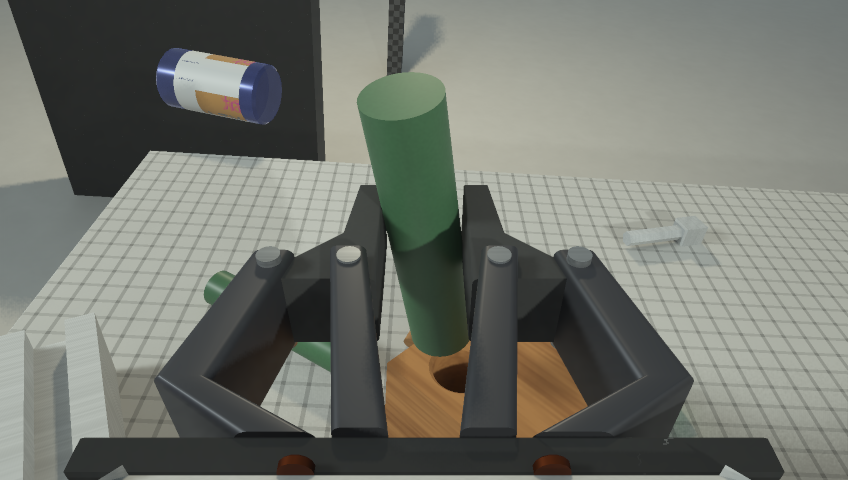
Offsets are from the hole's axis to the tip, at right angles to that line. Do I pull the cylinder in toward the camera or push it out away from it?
Push it out away from the camera, 7.3 mm.
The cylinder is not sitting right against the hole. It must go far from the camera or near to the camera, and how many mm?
Far from the camera, by 7.3 mm.
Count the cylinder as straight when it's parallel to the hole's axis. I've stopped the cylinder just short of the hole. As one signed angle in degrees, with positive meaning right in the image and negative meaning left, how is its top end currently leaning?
-9.8°
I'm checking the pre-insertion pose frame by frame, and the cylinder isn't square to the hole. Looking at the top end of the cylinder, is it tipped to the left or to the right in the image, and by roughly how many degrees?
To the left, about 9.8°
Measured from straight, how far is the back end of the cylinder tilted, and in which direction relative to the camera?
9.1°, toward the camera
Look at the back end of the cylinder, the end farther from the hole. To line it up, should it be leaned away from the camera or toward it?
Away
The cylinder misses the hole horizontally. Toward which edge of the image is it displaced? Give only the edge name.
left
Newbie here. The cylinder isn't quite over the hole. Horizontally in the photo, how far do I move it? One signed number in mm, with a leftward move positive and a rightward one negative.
-6.9 mm
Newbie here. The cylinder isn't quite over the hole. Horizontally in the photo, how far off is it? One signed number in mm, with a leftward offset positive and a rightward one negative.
+6.9 mm
